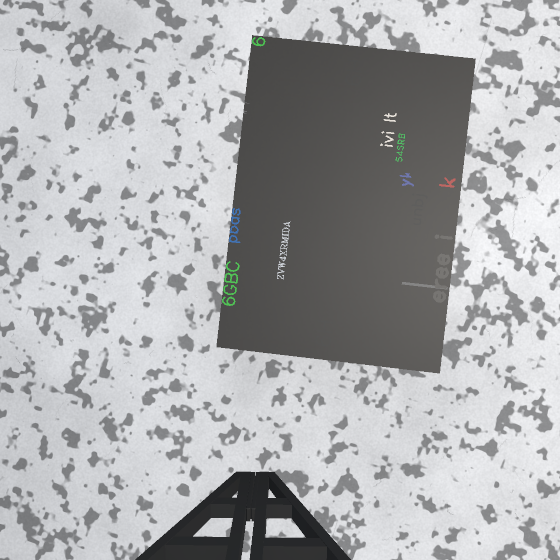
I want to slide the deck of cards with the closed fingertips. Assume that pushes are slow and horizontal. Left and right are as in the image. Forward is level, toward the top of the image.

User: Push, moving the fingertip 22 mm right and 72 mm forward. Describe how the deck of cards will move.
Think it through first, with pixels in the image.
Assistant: The push goes from (255, 477) to (327, 241).
In the image, it goes mostly up.
The center of mass is at (341, 208).
The push's line passes through the center of mass.
Pushing up, through the center of mass, slides it with almost no turn.
Answer: It slides along with almost no turn.
